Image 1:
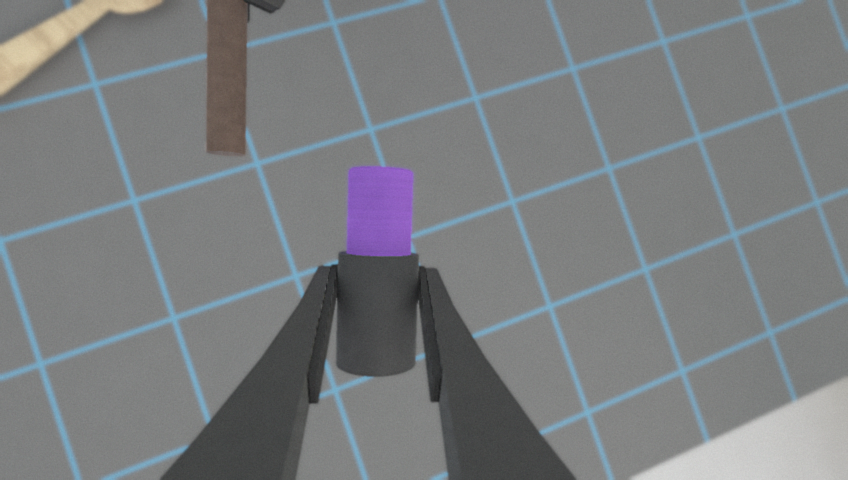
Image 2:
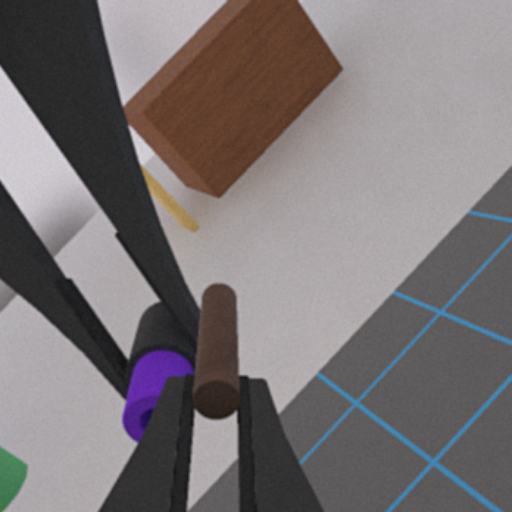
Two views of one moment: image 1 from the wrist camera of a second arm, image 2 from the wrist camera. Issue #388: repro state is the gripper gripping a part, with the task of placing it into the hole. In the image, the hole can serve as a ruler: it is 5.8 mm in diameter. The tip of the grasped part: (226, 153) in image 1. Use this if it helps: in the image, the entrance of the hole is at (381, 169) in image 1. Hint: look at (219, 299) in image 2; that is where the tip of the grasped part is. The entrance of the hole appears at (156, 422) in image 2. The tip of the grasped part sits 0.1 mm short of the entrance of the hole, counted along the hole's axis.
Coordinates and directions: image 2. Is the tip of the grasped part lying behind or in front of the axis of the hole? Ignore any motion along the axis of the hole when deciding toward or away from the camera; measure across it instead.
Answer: In front
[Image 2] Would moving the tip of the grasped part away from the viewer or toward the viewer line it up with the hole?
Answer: Away
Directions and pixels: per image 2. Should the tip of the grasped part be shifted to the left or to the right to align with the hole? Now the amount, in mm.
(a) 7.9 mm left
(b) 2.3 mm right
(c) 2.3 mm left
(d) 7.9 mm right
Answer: a
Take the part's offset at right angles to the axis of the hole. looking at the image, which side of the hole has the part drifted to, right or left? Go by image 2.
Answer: right
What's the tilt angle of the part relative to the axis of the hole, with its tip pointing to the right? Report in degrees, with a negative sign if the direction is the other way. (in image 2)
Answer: 0
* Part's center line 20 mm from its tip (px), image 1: (227, 17)
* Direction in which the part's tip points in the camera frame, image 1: [-0.03, 1.00, 0.05]
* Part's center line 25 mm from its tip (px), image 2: (216, 382)
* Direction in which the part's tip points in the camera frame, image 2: [-0.06, -0.48, 0.88]
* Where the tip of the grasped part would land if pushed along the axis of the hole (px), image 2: (219, 298)
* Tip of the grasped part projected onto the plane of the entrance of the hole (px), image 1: (226, 154)
